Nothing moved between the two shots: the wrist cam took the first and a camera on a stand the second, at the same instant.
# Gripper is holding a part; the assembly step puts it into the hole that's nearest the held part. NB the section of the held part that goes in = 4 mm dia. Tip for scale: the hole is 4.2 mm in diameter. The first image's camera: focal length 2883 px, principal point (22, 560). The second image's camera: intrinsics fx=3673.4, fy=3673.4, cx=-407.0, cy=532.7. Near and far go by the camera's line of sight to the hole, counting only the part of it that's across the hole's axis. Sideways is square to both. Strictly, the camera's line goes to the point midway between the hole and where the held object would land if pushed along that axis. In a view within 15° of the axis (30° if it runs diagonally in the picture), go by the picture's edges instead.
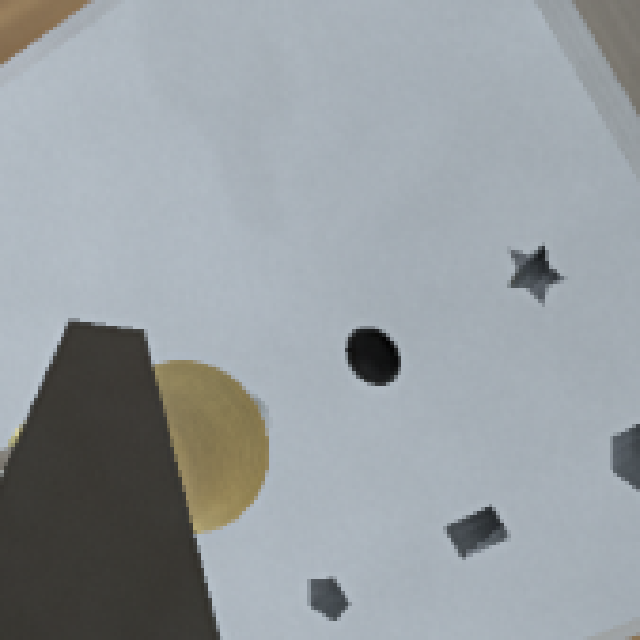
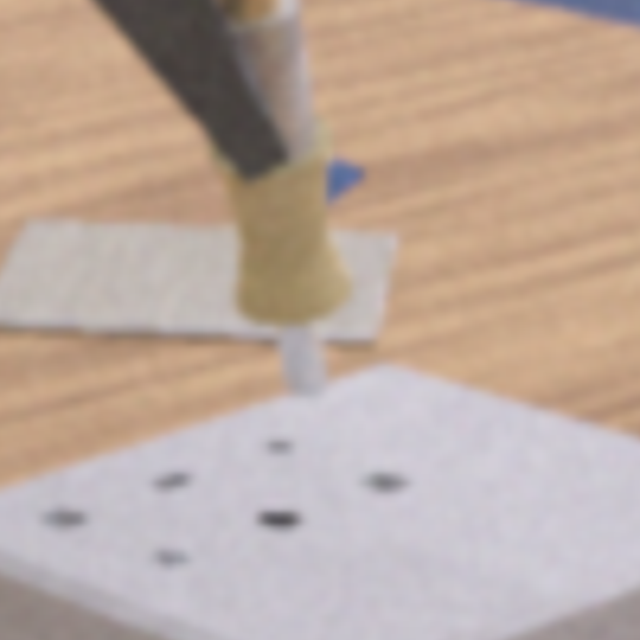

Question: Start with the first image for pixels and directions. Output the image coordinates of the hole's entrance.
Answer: (373, 356)

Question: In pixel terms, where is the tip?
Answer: (243, 420)

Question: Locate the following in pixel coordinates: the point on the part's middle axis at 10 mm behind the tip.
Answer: (190, 444)

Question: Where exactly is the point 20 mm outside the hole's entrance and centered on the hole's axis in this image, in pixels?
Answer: (217, 468)

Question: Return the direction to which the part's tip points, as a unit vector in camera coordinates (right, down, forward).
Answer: [0.40, -0.20, 0.89]

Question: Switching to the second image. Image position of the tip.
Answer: (306, 385)

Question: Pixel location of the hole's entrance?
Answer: (280, 519)

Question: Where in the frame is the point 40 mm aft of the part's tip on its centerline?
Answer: (251, 25)

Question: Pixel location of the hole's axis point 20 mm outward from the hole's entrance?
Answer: (285, 321)

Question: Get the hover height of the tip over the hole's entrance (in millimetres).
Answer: 14 mm

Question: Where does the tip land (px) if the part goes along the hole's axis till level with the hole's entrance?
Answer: (302, 519)

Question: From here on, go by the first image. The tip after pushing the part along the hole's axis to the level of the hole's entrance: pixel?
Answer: (346, 346)

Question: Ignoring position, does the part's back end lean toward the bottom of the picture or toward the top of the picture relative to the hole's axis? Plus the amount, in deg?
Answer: up, 4°

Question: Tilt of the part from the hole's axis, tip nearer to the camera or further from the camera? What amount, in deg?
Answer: further, 19°

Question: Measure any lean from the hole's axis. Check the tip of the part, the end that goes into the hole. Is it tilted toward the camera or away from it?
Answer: Away from it

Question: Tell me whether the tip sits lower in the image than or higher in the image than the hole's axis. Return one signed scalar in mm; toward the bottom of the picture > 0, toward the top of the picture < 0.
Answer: -2

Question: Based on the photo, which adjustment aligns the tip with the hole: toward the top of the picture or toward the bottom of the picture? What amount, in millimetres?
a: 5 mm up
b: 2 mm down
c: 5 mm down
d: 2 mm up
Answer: b

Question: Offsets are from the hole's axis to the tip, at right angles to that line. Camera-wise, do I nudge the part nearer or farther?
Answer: nearer

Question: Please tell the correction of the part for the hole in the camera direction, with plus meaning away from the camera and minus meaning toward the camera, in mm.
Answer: -1 mm
